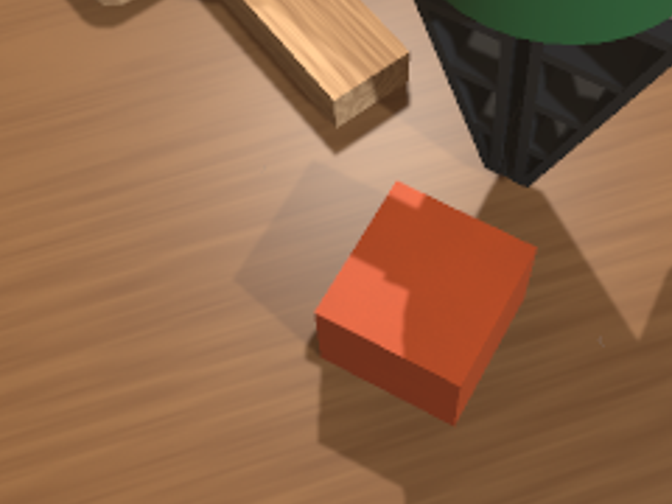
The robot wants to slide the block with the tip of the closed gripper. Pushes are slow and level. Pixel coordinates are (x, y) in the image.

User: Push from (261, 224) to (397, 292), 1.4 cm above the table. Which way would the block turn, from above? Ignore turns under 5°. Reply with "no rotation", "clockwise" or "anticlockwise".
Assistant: no rotation

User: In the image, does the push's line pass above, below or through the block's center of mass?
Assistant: Through it

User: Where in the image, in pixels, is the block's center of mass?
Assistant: (425, 304)

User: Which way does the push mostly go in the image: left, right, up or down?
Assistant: right
